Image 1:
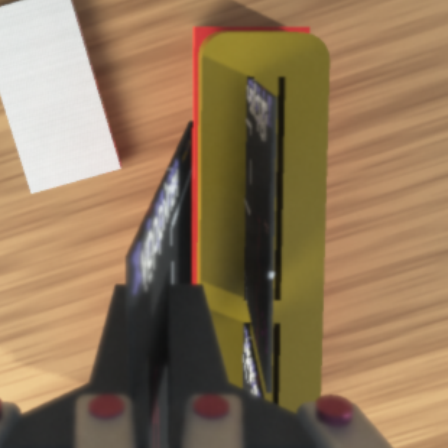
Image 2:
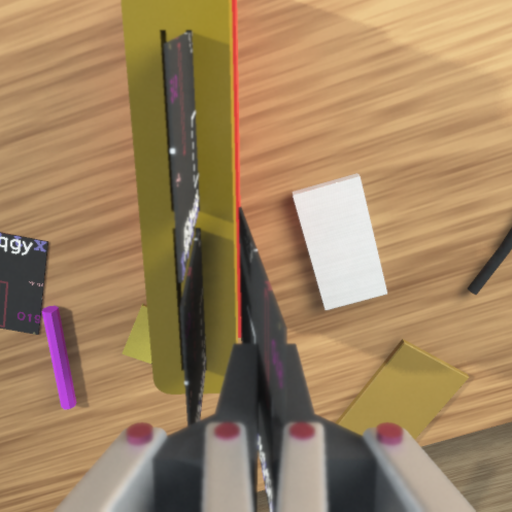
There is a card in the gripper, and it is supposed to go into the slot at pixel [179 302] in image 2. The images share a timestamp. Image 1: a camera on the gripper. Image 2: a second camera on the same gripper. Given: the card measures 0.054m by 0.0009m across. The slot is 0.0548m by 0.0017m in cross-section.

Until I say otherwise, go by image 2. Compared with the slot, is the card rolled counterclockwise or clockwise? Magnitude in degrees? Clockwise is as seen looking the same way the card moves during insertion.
0°
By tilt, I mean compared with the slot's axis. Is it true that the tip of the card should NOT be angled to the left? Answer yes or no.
yes
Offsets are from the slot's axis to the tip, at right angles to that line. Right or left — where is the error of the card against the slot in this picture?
Right
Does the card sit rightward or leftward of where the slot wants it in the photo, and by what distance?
Rightward, 19.7 mm
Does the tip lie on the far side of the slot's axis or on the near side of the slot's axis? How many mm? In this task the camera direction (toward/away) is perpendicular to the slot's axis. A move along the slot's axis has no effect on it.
11.9 mm to the near side
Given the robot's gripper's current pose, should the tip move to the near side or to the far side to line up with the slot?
Far side
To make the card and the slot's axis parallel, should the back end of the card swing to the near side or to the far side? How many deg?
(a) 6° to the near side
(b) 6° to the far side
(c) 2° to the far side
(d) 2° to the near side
b
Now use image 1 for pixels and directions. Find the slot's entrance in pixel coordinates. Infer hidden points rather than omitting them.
(279, 190)
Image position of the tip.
(191, 233)
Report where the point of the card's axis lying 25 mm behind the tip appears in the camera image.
(180, 274)
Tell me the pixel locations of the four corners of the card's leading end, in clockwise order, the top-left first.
(189, 126), (193, 126), (193, 334), (189, 334)
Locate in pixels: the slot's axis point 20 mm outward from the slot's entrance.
(290, 209)
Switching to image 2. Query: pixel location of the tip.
(241, 287)
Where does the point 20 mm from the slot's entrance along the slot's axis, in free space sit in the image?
(173, 334)
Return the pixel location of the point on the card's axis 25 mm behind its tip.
(249, 319)
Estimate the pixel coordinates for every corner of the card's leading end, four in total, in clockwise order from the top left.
(238, 211), (241, 210), (244, 357), (241, 357)
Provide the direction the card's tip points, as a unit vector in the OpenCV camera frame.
[-0.13, -0.29, 0.95]
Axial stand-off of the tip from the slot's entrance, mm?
6.4 mm
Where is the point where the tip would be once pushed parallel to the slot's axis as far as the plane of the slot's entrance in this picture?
(241, 278)
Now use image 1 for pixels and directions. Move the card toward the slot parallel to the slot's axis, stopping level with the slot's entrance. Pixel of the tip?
(191, 226)
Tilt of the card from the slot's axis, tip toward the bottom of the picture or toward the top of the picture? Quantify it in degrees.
5° up
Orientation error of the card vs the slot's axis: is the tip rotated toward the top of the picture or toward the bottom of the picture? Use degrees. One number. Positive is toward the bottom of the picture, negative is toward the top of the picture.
-5
